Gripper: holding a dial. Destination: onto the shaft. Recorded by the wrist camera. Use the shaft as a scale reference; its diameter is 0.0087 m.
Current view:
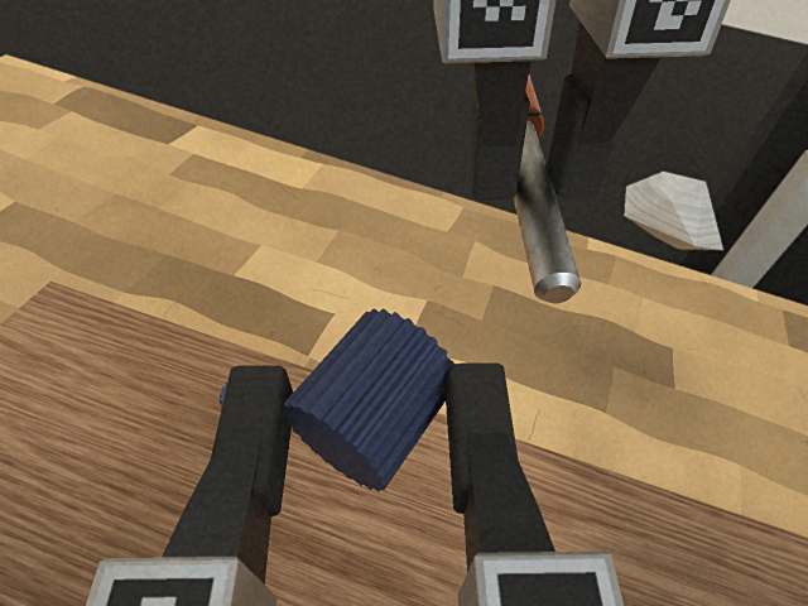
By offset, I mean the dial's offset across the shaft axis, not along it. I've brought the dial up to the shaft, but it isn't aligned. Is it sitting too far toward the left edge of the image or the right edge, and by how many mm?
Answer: The left edge, 29.6 mm
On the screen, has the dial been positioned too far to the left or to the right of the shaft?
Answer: It has been positioned too far to the left.
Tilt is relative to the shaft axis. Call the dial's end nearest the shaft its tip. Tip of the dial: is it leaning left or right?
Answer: Right.
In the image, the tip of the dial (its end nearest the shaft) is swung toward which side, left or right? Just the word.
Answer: right
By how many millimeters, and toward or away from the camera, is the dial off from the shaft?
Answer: 3.2 mm away from the camera.
